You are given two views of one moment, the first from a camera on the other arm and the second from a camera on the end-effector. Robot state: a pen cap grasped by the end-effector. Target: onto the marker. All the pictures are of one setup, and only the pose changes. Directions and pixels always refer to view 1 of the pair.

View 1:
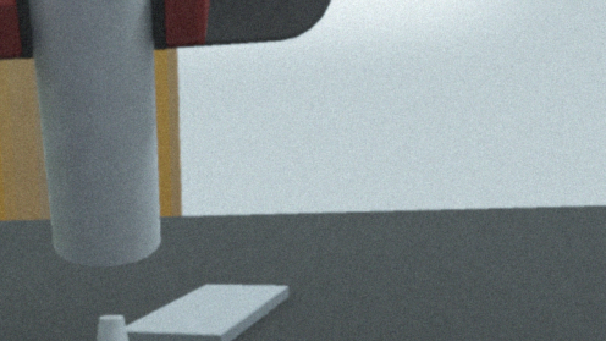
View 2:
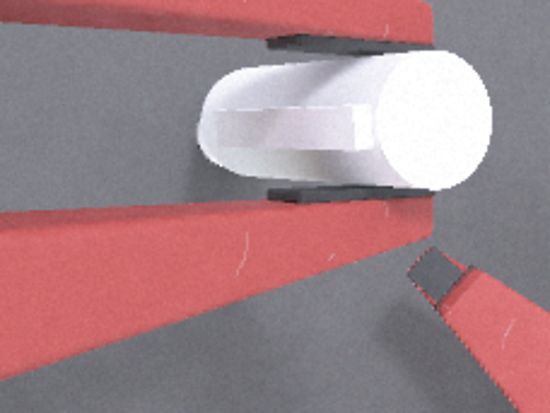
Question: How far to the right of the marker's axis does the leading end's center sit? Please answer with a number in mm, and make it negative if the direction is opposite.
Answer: -0.2
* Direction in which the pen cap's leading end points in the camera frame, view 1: [0.05, 0.85, 0.53]
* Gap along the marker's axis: 12.5 mm

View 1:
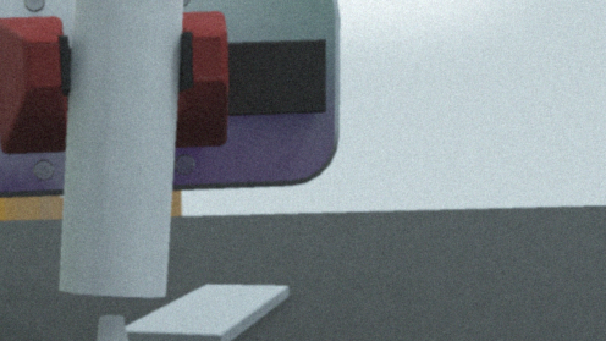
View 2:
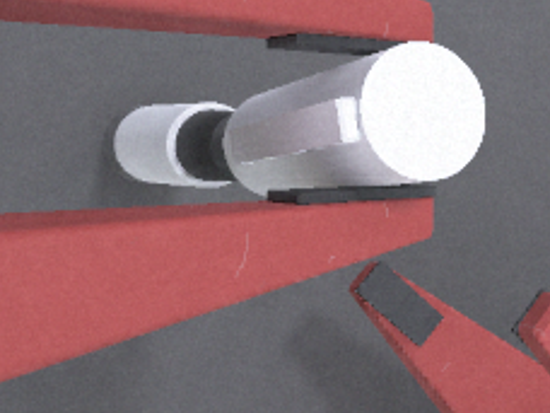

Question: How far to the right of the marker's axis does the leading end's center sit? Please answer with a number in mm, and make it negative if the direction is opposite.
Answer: 0.3
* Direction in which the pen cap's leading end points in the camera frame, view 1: [-0.06, 0.99, 0.10]
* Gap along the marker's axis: 3.8 mm

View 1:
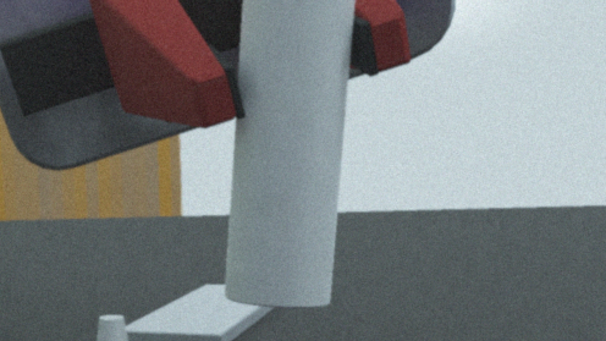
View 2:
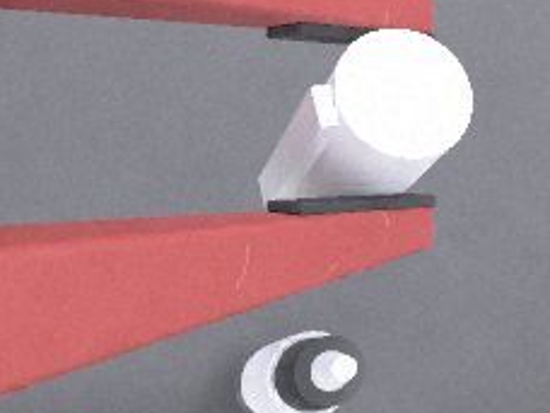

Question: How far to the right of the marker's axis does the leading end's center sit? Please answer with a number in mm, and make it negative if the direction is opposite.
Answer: 28.4
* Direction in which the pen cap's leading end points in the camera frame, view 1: [-0.05, 0.98, 0.18]
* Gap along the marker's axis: 1.4 mm

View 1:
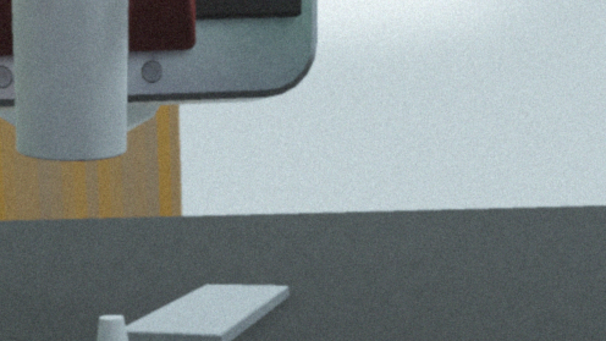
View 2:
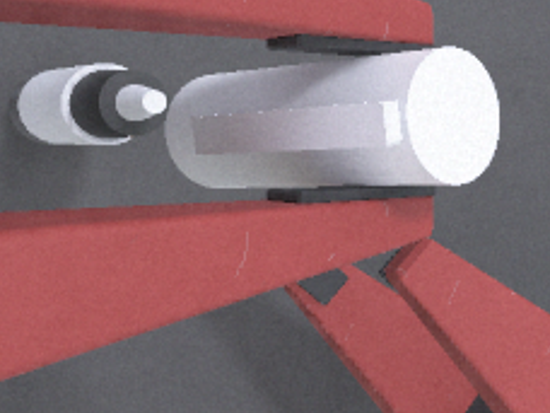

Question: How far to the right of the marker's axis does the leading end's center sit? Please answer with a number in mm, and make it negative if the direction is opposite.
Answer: -5.4
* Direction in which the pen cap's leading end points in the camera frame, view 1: [-0.02, 0.93, 0.37]
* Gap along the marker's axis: 28.1 mm
